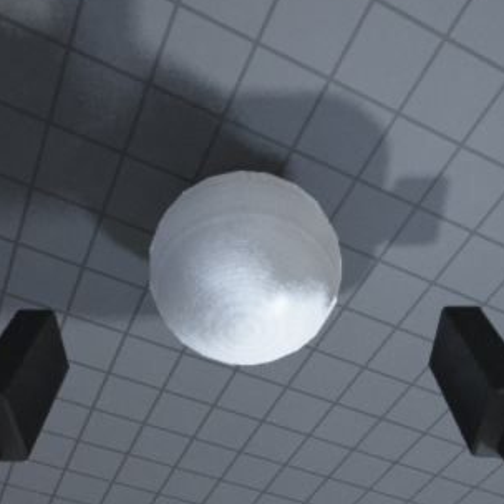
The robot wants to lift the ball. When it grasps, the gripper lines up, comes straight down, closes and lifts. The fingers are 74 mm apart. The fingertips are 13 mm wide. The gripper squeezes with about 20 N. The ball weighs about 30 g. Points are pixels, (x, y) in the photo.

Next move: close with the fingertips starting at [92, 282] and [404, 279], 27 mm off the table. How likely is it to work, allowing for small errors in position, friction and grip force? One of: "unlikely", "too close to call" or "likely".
likely
